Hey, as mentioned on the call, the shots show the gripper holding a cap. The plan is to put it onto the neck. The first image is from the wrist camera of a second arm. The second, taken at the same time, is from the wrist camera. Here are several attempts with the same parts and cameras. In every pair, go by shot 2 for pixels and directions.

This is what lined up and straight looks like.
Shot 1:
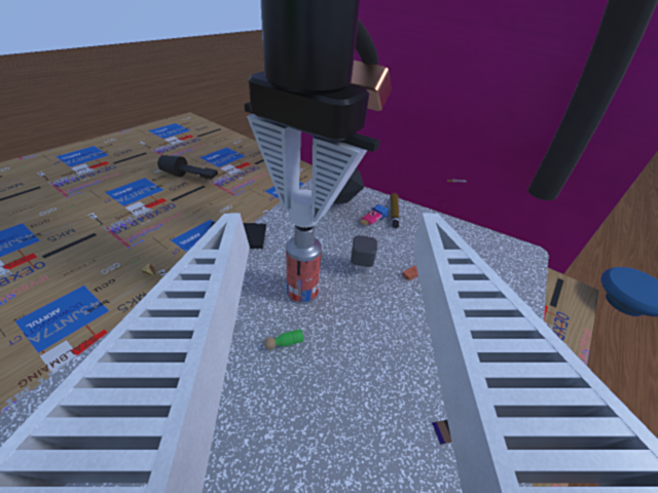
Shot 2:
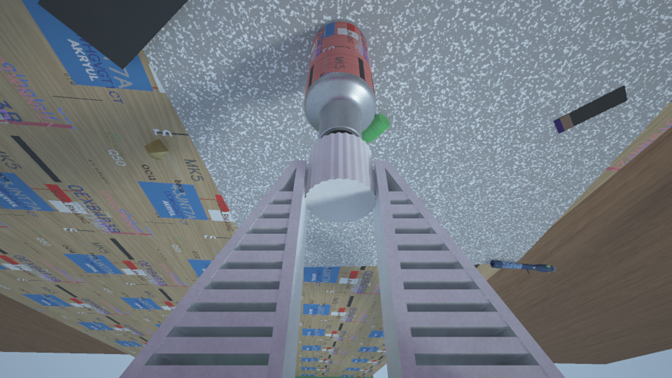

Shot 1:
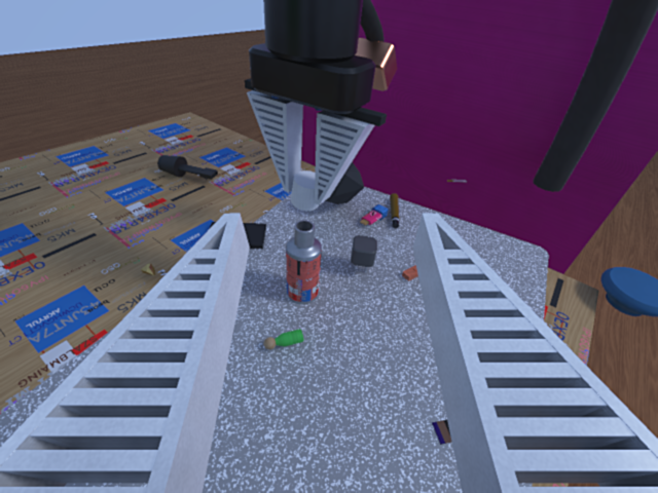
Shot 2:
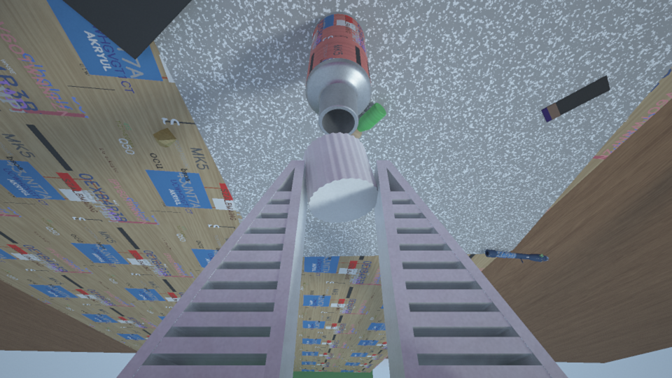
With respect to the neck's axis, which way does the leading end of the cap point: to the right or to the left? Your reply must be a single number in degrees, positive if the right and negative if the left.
-9
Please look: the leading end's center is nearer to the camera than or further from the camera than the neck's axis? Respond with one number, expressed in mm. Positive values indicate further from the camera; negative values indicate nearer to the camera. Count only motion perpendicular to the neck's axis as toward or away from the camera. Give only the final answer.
-1.6
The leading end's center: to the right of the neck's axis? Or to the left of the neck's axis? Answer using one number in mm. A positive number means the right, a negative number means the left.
-1.5
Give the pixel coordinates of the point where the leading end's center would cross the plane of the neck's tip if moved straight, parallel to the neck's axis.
(335, 119)

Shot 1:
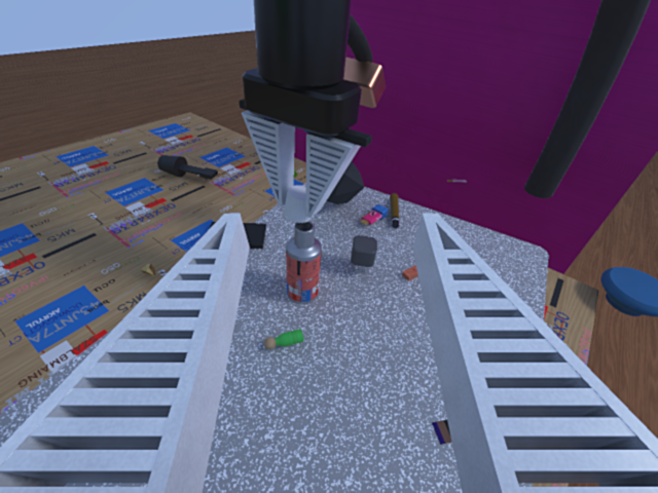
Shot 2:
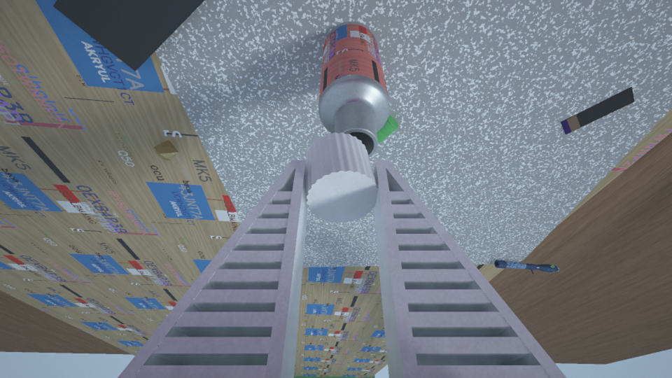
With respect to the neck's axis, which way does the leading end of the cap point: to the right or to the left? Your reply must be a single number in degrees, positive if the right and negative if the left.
-6
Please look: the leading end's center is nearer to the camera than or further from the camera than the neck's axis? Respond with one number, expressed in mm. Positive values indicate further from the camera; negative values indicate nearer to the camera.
-0.7
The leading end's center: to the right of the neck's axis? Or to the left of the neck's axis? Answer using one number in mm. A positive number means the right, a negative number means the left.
-7.9
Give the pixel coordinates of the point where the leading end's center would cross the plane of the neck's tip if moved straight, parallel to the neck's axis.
(336, 145)

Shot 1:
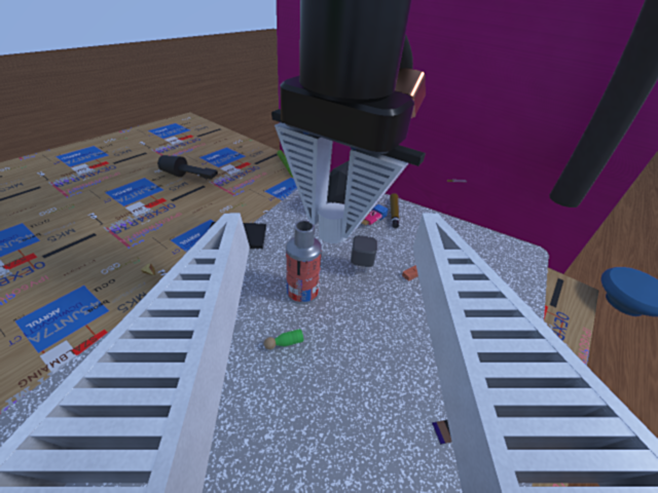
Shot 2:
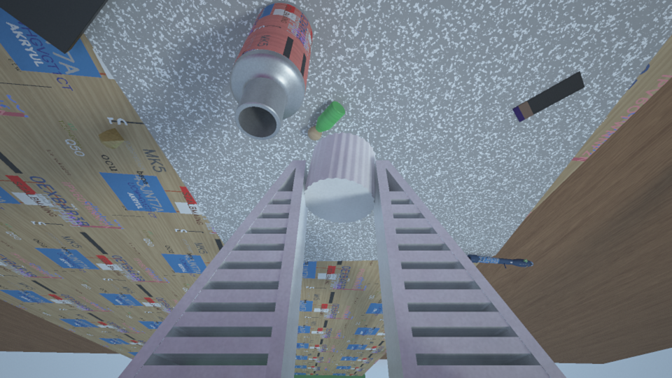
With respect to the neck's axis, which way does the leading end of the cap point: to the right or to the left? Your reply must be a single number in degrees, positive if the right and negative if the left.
+5
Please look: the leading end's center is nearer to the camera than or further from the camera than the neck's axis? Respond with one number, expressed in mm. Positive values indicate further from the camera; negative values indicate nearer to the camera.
+0.8
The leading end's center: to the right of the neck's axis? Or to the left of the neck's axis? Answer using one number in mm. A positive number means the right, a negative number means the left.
+34.9
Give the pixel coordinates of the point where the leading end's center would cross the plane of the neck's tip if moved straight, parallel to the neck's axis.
(343, 138)
